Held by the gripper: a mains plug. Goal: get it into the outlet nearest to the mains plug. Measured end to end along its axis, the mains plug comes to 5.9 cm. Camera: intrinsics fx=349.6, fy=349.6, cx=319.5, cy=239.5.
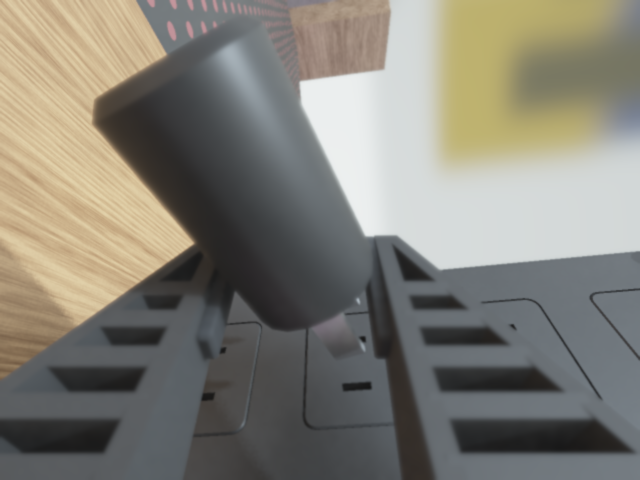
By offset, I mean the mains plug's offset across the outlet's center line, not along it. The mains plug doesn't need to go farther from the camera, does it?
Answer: Yes, it does.
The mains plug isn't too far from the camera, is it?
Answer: No, it isn't.
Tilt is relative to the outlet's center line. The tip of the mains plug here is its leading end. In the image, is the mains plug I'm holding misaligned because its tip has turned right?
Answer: Yes
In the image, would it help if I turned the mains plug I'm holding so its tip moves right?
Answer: No
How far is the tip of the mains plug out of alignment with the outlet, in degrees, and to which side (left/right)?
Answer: 18 degrees, right
